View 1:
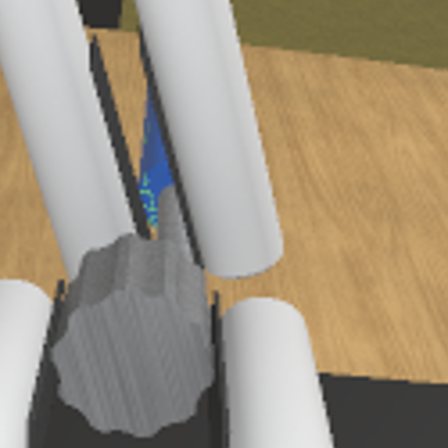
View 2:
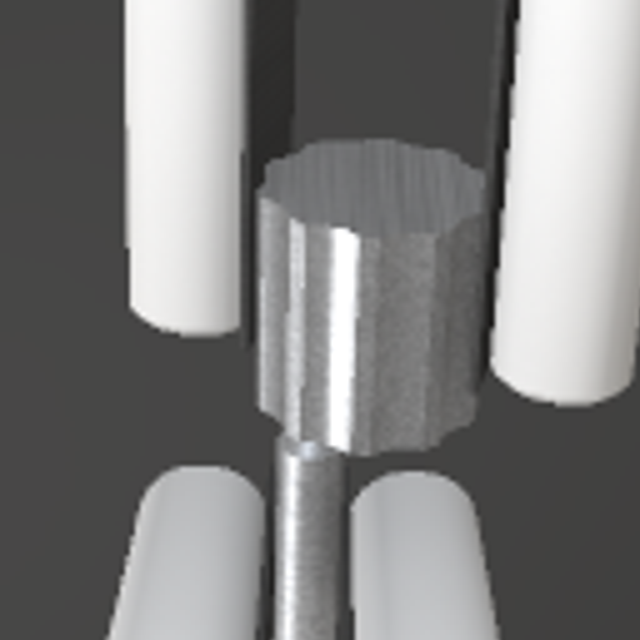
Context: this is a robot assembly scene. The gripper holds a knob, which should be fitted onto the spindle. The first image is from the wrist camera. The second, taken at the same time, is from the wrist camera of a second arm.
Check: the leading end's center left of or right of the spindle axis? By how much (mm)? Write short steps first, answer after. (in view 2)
Leading end at (367, 394), spindle at (311, 428)
Gap along the axis ≈ 4.9 mm
Pushed straight on, it lands at (365, 438)
Its miss has a component of 54.6 px right
Scale that way ≈ 10.56 px/mm
Offset = 54.6 / 10.56 = 5.2 mm
Final answer: 5.2 mm right
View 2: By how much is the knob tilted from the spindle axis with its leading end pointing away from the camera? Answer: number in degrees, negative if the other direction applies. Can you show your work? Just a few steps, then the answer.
If it were straight, the knob would be seen about 60° from end-on
It's seen about 58° from end-on
Its back end leans 60 - 58 = 2° closer to the camera, so its leading end points farther from the camera
Final answer: 2
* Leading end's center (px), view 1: (138, 301)
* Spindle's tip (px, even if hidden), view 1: (175, 290)
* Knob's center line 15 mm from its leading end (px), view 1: (134, 344)
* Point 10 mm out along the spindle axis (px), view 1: (175, 318)
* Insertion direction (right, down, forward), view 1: [0.00, -0.37, 0.93]
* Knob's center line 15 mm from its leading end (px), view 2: (374, 251)
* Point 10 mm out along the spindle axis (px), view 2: (313, 336)
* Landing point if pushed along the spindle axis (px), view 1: (139, 288)
